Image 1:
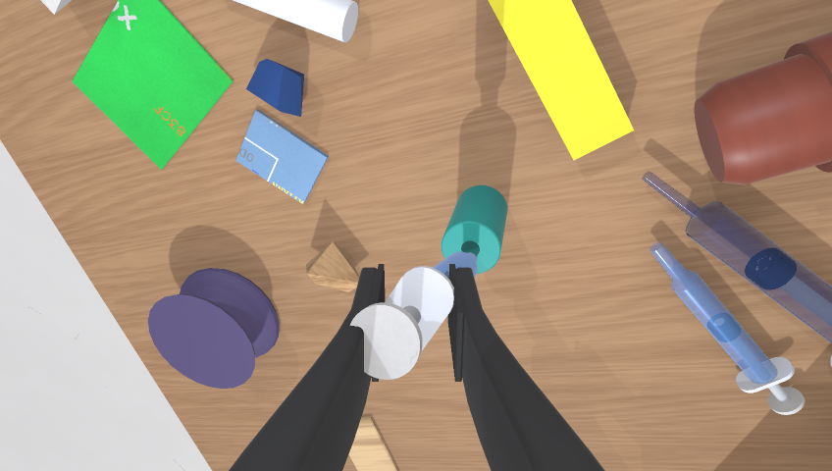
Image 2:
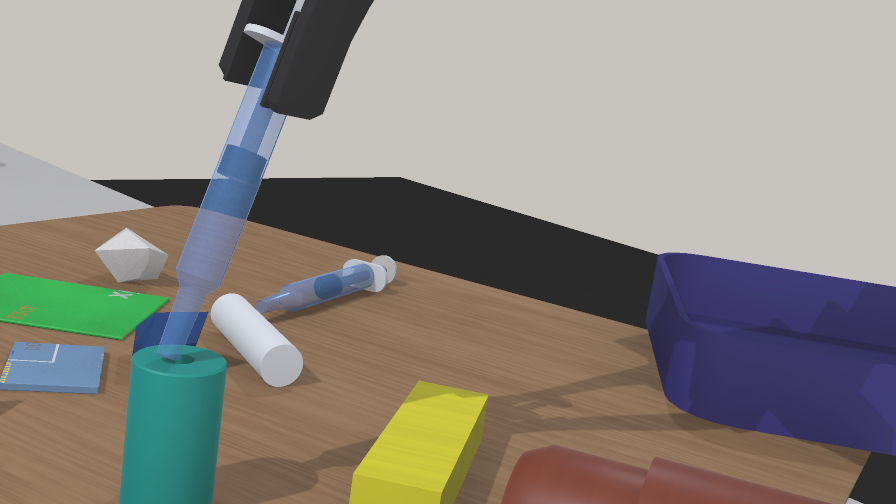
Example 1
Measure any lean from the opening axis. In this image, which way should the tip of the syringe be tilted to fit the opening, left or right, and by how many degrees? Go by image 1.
Left, 6 degrees
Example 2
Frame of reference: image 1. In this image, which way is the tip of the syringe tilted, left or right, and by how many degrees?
Right, 6 degrees
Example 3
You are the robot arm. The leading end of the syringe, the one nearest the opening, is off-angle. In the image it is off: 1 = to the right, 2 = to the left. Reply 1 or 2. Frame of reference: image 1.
1
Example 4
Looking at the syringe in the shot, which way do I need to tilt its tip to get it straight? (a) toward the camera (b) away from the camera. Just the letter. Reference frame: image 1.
a
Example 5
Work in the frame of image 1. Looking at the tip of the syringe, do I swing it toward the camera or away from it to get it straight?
Toward
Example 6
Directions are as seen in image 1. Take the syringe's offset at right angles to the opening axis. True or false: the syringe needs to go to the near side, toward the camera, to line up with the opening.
True
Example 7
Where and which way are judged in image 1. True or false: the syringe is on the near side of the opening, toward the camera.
False
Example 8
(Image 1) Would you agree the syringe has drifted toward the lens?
No
